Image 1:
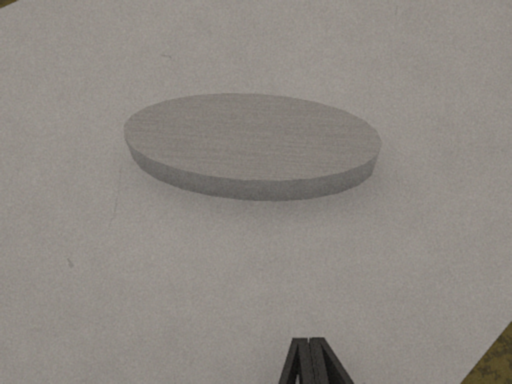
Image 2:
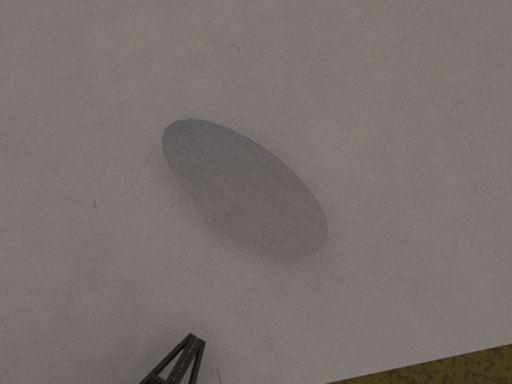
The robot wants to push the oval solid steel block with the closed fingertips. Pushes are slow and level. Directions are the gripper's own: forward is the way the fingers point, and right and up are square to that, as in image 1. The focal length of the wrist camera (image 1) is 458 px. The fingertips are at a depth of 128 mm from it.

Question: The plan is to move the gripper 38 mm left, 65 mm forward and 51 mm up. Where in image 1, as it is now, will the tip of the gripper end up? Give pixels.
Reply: (194, 132)

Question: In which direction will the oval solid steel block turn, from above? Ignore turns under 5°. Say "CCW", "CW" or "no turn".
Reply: CW
